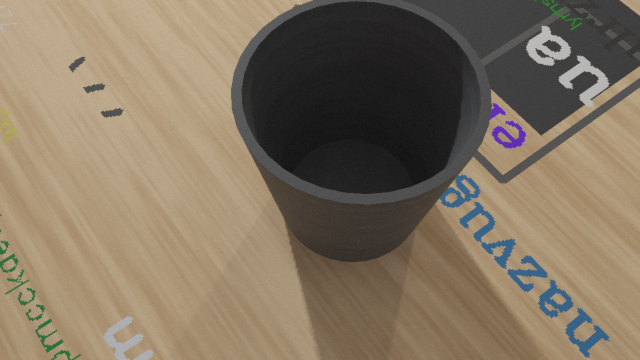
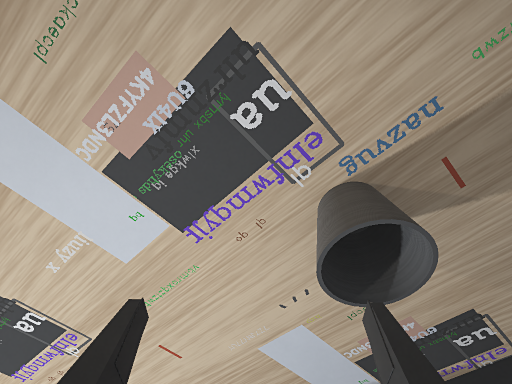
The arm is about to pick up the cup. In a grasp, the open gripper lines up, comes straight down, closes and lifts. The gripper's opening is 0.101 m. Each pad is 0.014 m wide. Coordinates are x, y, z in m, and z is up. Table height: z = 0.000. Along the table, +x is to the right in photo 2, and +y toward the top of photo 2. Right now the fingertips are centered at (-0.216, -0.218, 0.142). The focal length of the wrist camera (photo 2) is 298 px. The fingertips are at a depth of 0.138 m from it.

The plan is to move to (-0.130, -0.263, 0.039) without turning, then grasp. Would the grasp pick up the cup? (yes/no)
yes

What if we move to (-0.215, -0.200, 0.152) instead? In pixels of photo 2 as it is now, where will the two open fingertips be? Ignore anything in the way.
(134, 295) and (384, 299)

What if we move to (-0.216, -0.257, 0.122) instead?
(170, 322) and (342, 324)

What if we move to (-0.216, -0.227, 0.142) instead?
(151, 320) and (363, 323)
